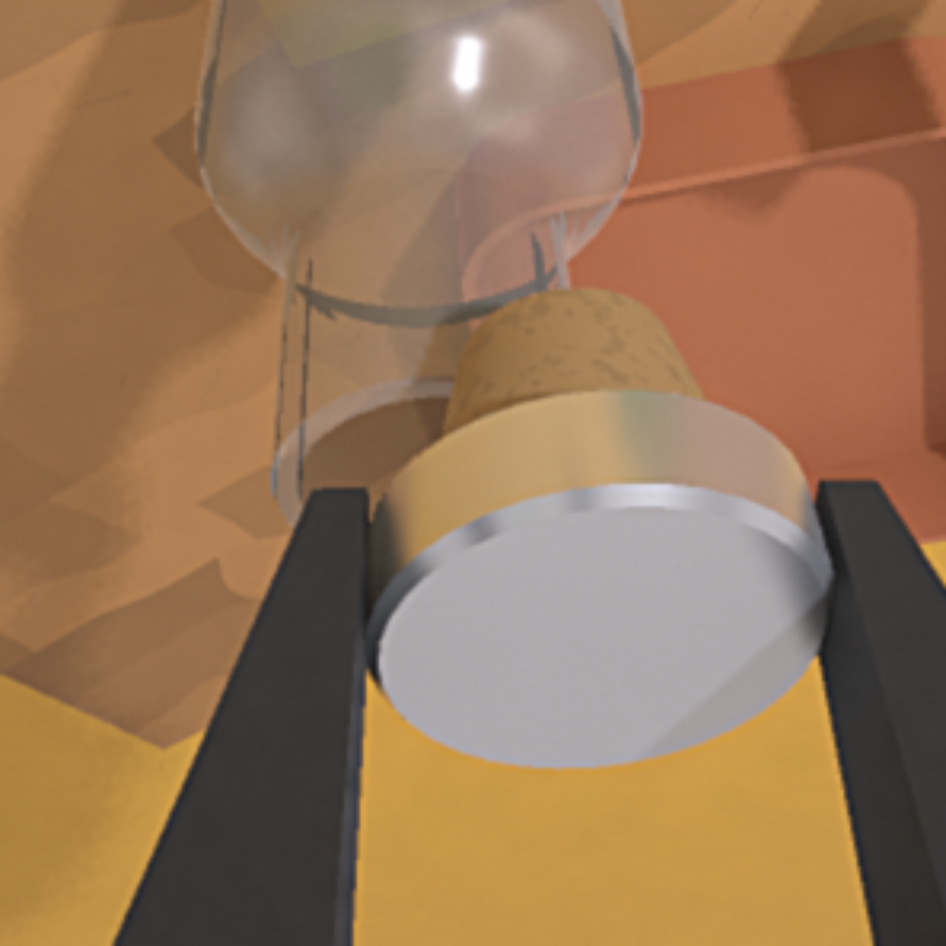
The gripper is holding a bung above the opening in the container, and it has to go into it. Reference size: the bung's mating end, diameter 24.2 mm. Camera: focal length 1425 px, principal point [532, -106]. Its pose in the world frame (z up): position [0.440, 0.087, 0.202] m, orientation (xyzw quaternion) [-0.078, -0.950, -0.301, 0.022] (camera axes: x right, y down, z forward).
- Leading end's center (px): [566, 363]
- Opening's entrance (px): [434, 481]
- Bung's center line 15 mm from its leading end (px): [587, 519]
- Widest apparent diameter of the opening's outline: 271 px
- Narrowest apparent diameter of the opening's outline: 159 px
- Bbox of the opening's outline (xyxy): [297, 396, 568, 557]
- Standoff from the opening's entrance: 0.1 cm
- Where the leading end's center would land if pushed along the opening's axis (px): [565, 357]
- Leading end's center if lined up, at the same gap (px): [434, 487]

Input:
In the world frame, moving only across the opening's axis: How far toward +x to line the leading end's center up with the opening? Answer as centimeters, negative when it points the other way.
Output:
1.4

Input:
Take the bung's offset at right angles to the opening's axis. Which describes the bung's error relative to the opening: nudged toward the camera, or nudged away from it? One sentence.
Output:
It's nudged toward the camera.

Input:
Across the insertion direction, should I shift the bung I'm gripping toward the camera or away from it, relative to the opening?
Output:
I should shift it away from the camera.

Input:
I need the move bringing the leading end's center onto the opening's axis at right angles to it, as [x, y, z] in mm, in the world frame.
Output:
[14.0, 14.8, 0.0]

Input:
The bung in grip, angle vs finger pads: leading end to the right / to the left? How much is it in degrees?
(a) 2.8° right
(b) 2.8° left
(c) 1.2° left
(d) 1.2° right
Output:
b

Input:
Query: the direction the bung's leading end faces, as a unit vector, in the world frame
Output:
[0.01, 0.05, -1.00]

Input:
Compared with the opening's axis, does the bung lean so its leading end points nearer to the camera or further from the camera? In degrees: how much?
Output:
2.9° further
